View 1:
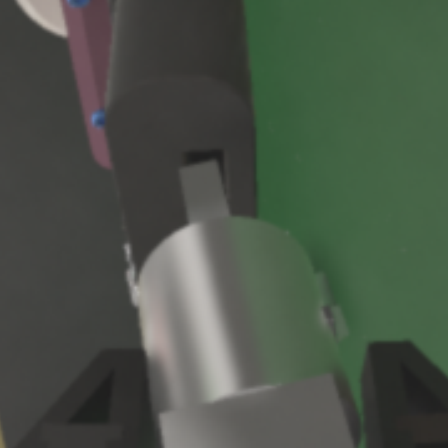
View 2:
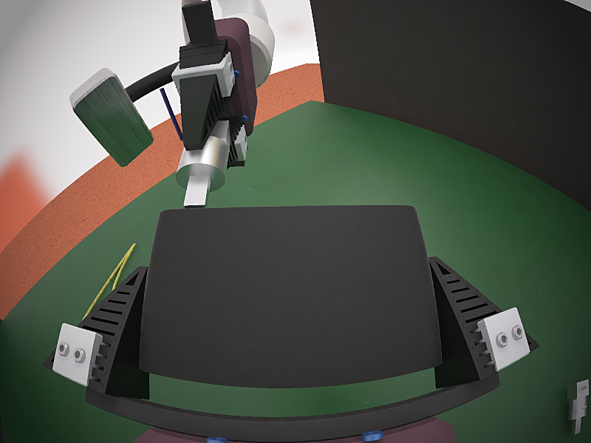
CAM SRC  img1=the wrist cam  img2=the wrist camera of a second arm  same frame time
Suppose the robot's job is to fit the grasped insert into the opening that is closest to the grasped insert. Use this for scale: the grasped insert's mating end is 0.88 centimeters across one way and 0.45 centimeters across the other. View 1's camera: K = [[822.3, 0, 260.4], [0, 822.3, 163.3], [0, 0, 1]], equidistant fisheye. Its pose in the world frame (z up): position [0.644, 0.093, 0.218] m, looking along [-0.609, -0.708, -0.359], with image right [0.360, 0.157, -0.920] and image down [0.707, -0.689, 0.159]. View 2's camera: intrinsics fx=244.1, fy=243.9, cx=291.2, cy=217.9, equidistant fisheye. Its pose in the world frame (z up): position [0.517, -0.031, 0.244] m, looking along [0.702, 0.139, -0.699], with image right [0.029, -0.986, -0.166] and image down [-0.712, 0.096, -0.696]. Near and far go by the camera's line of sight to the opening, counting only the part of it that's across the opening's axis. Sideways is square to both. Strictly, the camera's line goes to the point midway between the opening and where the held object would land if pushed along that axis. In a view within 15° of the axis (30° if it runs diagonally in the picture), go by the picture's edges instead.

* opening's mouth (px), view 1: (206, 177)
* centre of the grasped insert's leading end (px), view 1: (204, 189)
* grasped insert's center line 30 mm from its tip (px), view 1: (250, 397)
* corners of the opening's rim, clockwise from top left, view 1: (185, 153), (223, 151), (226, 199), (191, 201)
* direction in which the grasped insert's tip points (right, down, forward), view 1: [-0.19, -0.65, 0.74]
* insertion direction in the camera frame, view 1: [-0.07, -0.72, 0.69]
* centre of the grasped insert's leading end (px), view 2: (195, 208)
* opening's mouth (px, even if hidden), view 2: (204, 223)
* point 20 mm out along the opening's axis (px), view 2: (211, 181)
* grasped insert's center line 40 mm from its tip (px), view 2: (207, 146)
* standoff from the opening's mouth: 6.7 mm
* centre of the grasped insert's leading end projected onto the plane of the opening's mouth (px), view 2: (192, 223)
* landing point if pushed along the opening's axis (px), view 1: (203, 149)
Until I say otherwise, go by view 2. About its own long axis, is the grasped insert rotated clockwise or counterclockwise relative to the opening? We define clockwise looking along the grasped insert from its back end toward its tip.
counterclockwise
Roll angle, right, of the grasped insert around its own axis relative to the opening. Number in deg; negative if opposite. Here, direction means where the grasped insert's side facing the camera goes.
7
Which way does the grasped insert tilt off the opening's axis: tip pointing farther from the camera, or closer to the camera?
closer
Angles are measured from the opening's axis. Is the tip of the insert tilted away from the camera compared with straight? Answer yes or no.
no
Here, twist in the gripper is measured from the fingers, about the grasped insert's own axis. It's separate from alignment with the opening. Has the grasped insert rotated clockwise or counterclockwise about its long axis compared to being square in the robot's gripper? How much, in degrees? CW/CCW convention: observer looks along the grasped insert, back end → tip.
counterclockwise, 7 degrees
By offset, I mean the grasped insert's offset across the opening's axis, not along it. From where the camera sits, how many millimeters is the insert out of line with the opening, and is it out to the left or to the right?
4.8 mm, to the left
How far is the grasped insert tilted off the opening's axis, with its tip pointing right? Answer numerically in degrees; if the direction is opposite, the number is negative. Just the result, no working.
2
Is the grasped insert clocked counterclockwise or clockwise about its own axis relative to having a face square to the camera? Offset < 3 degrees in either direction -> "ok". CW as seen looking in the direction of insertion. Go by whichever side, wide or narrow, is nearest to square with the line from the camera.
clockwise
